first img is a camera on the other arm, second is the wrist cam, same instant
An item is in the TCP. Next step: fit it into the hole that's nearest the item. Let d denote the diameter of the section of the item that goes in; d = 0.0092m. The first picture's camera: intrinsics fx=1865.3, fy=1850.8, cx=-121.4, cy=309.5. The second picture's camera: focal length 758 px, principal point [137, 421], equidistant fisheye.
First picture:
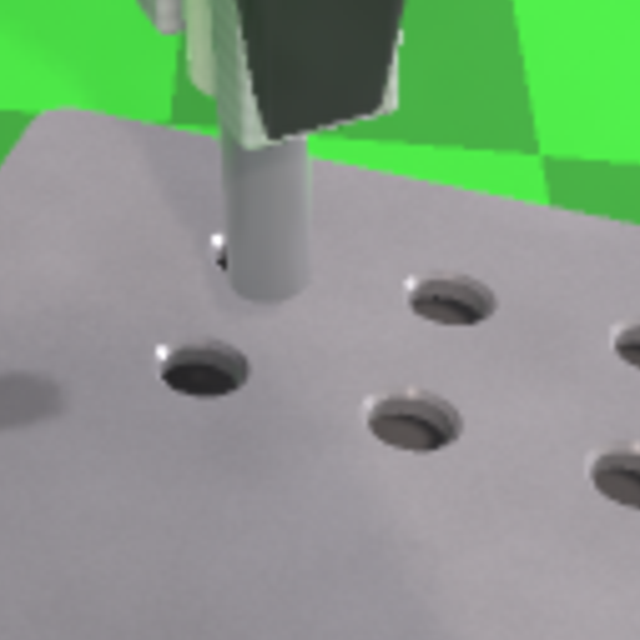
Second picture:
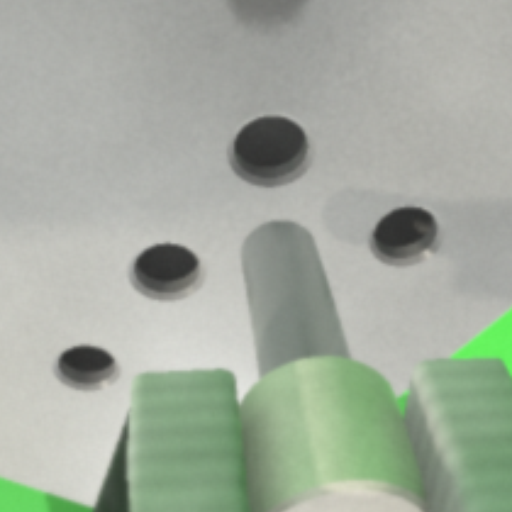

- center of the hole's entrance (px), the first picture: [201, 366]
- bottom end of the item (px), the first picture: [269, 283]
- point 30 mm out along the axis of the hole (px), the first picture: [227, 150]
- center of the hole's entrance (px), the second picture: [271, 151]
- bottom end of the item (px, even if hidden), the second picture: [277, 250]
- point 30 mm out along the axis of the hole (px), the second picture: [306, 320]
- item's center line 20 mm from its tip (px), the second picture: [302, 355]
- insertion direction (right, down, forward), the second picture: [0.02, -0.79, 0.61]
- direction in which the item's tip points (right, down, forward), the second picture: [0.02, -0.69, 0.72]
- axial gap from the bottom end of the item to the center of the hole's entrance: 11.2 mm
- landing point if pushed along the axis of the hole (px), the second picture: [267, 195]
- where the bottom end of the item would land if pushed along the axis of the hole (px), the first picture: [257, 359]

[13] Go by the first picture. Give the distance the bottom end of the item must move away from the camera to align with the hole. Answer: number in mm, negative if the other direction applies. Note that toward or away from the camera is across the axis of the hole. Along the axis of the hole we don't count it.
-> -2.7

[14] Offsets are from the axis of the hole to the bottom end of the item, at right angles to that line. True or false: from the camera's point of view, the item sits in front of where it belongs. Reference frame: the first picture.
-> False

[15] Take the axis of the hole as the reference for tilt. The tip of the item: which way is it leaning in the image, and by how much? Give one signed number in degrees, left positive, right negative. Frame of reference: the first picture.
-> -8°

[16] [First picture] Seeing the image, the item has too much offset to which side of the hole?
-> The right

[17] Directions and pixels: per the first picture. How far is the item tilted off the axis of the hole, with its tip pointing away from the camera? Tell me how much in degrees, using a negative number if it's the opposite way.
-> 3

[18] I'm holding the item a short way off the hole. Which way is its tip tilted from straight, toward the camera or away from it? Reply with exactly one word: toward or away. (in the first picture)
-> away

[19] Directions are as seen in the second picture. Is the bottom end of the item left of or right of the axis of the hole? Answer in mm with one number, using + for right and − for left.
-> -1.7

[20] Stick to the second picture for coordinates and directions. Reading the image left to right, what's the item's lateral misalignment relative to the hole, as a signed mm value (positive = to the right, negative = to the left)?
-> -1.7 mm
